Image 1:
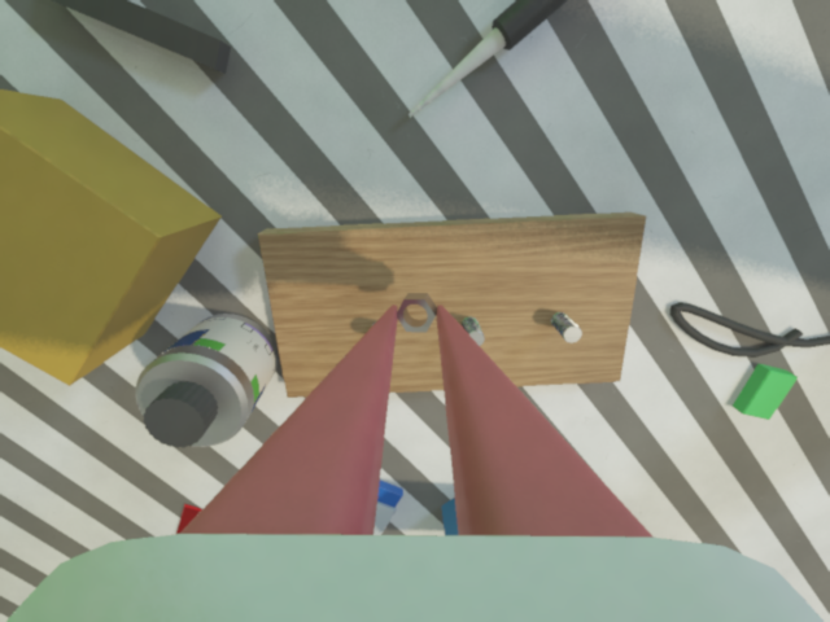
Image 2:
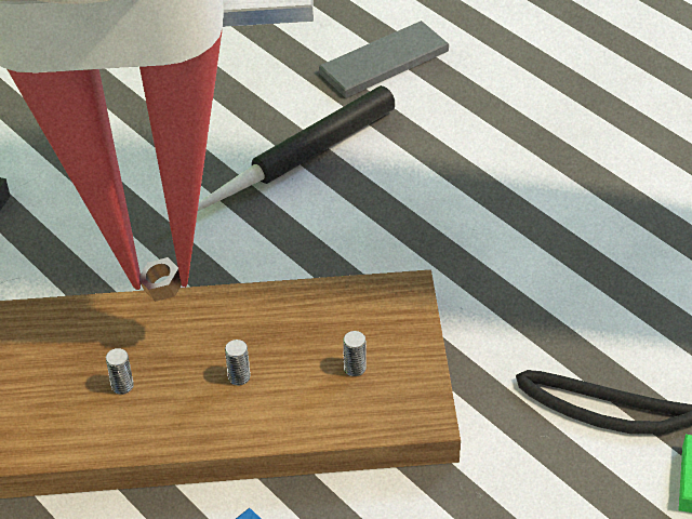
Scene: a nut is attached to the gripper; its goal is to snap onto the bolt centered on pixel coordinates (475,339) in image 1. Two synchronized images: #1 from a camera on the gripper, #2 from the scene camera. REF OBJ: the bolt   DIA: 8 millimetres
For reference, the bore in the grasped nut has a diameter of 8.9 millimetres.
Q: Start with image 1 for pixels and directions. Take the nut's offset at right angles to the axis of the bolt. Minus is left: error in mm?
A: -19 mm
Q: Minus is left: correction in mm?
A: 19 mm
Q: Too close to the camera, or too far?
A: Too close.
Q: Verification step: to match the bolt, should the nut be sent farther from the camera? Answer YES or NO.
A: YES
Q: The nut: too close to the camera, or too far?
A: Too close
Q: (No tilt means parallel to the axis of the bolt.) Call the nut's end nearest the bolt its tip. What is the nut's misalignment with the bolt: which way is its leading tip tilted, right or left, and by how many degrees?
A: Right, 13.2 degrees
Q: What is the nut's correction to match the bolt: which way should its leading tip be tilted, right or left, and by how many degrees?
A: Left, 13.2 degrees
